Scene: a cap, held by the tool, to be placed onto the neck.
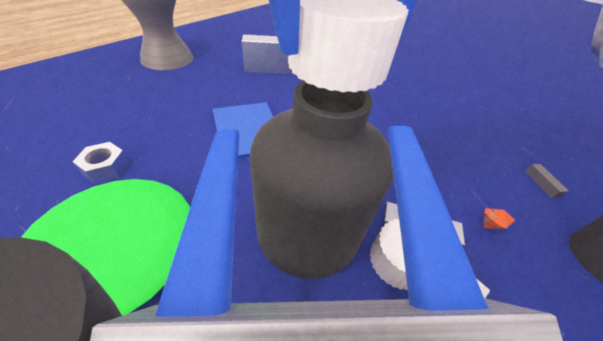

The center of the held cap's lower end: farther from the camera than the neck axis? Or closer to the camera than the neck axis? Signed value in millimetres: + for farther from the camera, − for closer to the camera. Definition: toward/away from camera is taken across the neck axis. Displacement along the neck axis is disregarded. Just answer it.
-0.1
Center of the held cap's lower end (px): (337, 66)
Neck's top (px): (333, 94)
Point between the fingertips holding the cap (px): (345, 46)
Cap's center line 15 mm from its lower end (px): (344, 29)
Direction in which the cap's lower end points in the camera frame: [-0.08, 0.68, 0.73]
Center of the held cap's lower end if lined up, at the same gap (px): (338, 66)
